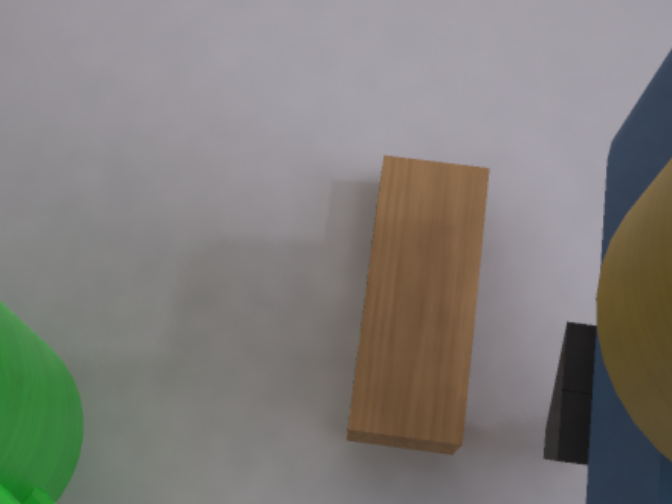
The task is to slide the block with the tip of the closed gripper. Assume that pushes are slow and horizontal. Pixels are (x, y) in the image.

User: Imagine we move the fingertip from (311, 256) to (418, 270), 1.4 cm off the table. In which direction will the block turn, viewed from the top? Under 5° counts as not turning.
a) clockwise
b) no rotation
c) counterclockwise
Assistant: a
